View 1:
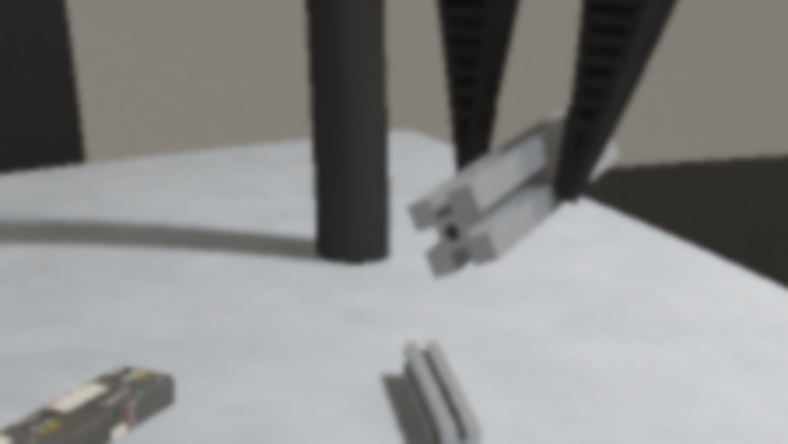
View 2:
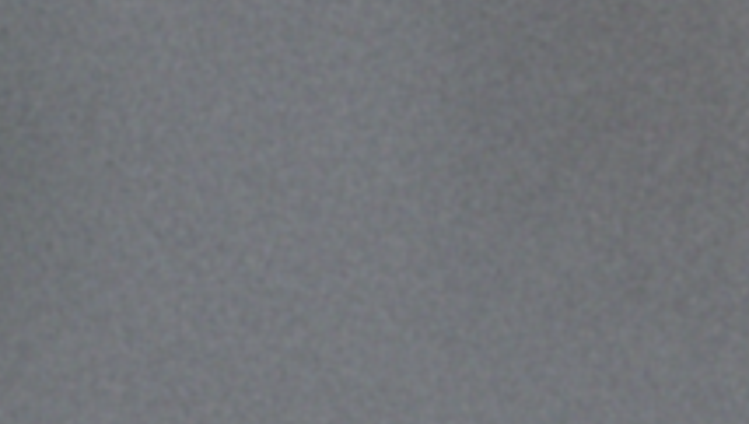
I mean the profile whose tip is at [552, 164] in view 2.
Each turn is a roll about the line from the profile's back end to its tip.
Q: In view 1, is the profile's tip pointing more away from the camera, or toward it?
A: Toward

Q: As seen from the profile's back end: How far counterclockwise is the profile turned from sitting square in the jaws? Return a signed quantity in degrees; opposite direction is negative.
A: -23

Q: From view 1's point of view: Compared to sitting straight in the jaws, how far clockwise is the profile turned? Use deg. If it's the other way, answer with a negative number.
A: -23

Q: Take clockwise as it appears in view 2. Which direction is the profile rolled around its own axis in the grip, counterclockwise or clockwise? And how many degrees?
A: Clockwise, 23 degrees
